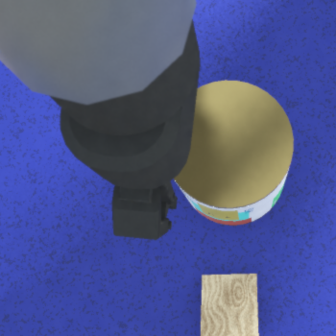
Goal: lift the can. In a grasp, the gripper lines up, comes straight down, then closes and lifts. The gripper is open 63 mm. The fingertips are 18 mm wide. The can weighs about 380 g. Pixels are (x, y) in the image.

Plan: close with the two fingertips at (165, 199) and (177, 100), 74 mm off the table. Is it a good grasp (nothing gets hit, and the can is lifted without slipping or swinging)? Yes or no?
No
